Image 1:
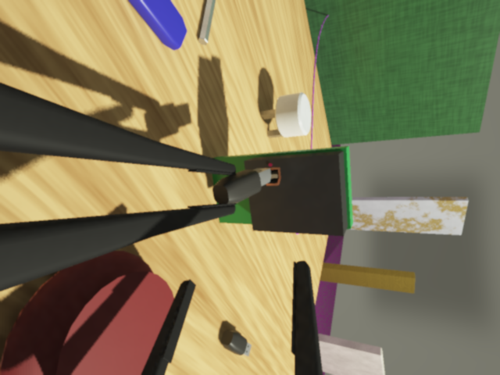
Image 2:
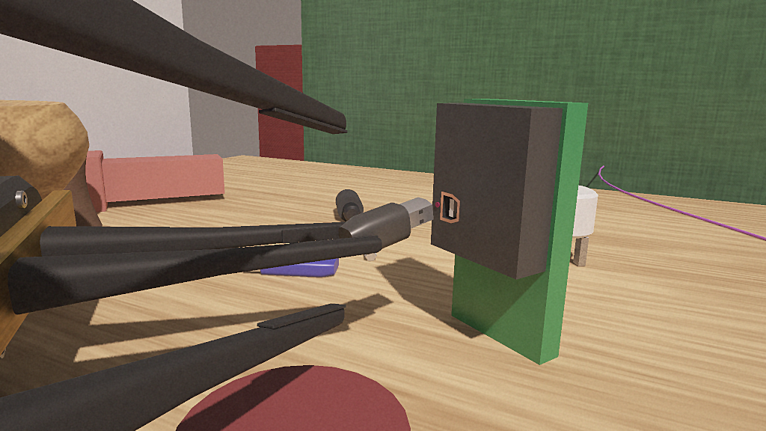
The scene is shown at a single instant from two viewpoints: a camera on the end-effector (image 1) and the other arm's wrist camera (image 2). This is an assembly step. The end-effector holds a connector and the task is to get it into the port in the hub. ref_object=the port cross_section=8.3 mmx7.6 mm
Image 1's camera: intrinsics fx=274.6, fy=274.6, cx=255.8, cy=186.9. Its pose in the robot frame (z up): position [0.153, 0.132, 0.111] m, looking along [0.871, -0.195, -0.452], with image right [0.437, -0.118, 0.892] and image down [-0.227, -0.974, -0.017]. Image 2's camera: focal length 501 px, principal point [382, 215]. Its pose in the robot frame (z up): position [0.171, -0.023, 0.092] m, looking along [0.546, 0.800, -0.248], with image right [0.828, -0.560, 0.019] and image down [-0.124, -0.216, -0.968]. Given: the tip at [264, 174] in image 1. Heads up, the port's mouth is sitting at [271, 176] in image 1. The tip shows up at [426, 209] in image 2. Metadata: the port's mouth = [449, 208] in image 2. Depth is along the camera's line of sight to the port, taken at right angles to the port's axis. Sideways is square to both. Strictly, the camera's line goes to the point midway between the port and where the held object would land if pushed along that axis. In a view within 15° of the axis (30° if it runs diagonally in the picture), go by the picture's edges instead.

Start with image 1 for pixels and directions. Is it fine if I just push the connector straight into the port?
No. Tilt the connector's tail end 10° to the near side, pivoting on its tip. Shift the connector 2 mm toward the bottom of the picture and 1 mm to the far side. Then push it straight in.
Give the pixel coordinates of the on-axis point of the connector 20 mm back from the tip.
[241, 185]
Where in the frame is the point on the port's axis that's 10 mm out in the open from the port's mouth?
[264, 180]
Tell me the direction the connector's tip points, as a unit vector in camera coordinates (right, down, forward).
[0.57, -0.28, 0.77]
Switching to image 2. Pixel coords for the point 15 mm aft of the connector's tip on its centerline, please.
[393, 222]
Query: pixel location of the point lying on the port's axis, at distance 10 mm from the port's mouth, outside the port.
[428, 211]
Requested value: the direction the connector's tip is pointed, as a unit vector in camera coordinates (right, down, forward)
[0.79, -0.30, 0.54]
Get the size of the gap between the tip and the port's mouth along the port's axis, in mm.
9
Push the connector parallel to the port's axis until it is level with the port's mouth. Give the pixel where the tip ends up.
[445, 206]
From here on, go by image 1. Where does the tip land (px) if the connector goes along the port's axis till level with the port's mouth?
[271, 172]
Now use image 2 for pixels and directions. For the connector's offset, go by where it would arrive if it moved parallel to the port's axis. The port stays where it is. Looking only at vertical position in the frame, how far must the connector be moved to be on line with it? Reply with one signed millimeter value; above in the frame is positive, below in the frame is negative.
-1 mm
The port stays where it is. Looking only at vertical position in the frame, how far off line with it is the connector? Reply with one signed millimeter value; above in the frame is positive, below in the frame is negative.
+1 mm
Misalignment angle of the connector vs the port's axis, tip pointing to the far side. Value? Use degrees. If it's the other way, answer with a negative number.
0
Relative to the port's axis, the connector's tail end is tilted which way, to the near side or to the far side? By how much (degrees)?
0°
